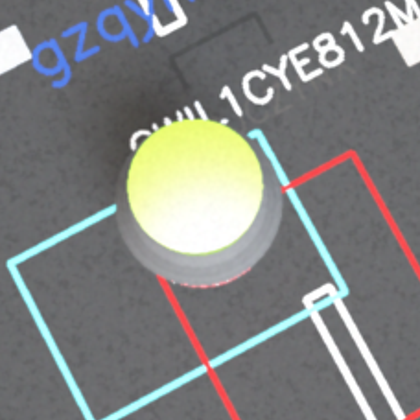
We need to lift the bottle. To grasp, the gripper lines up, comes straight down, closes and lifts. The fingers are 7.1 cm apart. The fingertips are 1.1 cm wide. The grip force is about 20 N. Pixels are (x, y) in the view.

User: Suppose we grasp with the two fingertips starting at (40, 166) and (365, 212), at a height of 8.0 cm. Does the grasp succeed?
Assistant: Yes
